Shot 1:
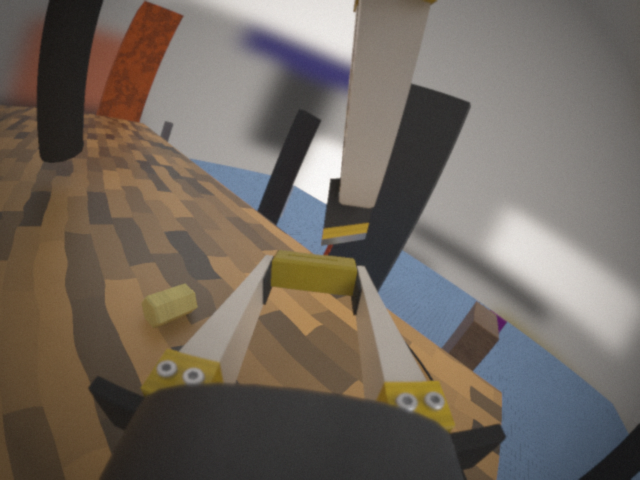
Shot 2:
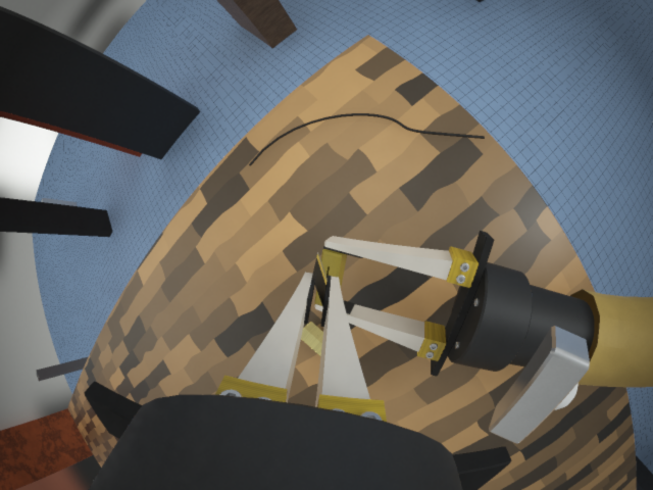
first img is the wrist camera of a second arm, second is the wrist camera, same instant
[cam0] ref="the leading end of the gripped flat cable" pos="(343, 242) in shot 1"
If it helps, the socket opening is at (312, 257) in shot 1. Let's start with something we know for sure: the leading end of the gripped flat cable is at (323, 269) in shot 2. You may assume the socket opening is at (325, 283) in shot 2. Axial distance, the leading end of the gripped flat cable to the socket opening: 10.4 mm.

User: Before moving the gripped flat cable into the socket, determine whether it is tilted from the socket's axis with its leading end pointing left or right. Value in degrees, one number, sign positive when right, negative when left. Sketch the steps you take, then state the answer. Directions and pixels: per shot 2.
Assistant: Leading end at (323, 269)
30 mm back along its center line: (320, 292)
If it were straight, that would be at (303, 288)
The difference has a component of 15.9 px right
At about 1.74 px/mm, that's 15.9 / 1.74 = 9.1 mm
Its tail end leans asin(9.1 / 30) = 18° that way, so its leading end points left
Answer: -18

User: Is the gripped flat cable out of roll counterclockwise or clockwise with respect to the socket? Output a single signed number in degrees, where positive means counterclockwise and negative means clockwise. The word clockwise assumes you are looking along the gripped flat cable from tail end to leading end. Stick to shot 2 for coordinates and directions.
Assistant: 25

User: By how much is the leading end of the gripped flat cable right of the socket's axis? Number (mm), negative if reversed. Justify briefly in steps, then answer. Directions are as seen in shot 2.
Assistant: Leading end at (323, 269), socket at (325, 283)
Gap along the axis ≈ 10.4 mm
Pushed straight in, it lands at (329, 264)
Its miss has a component of 3.6 px right
Scale that way ≈ 1.39 px/mm
Offset = 3.6 / 1.39 = 2.6 mm
Answer: 2.6

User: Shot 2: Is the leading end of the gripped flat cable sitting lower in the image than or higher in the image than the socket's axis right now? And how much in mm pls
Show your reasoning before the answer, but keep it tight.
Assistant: Leading end at (323, 269), socket at (325, 283)
Gap along the axis ≈ 10.4 mm
Pushed straight in, it lands at (329, 264)
Its miss has a component of 19.4 px up in the image
Scale that way ≈ 1.36 px/mm
Offset = 19.4 / 1.36 = 14.3 mm
Answer: higher, 14.3 mm

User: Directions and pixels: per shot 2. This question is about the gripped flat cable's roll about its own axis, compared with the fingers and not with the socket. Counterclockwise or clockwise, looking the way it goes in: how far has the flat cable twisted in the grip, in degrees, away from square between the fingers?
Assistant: counterclockwise, 25 degrees

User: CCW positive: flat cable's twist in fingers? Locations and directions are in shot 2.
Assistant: +25°
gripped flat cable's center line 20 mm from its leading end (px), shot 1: (350, 207)
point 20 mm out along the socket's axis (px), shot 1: (317, 220)
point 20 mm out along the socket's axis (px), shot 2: (314, 295)
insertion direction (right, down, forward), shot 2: [0.36, -0.28, 0.89]
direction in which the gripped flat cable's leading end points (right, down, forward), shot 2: [0.06, -0.34, 0.94]
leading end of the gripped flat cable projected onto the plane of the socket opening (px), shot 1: (340, 261)

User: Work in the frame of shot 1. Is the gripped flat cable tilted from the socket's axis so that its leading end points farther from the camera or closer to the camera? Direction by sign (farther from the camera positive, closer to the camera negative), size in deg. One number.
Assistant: 18

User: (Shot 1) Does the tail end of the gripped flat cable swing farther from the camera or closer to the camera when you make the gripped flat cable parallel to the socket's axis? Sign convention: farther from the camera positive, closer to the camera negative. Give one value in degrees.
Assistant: 18
